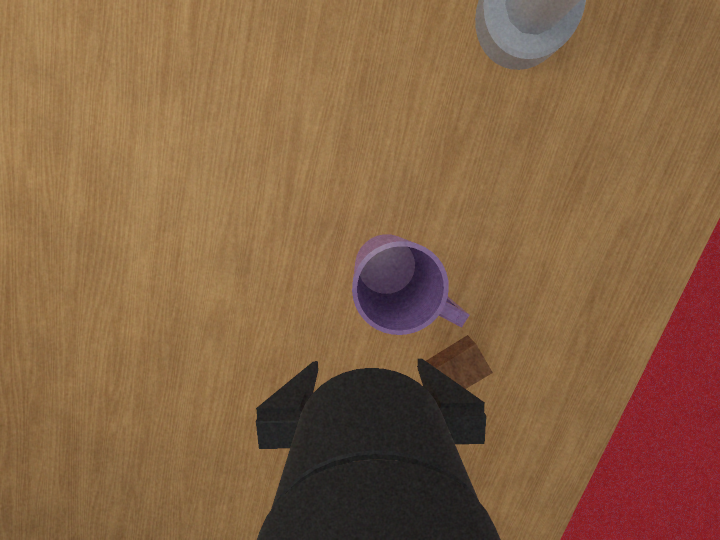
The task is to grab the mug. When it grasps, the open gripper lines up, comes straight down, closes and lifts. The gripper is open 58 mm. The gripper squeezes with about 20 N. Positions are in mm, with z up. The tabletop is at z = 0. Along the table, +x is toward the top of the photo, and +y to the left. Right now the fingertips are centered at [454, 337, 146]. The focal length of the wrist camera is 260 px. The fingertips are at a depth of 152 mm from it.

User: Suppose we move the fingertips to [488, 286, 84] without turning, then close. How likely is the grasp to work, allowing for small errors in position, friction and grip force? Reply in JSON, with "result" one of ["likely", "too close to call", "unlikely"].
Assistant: {"result": "likely"}

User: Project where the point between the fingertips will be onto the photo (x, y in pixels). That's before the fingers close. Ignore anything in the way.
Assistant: [429, 283]

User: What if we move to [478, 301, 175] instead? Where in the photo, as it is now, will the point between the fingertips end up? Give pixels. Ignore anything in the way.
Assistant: [447, 351]

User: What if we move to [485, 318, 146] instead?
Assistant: [401, 315]

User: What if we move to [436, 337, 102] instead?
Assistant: [365, 356]

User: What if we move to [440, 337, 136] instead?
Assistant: [367, 376]
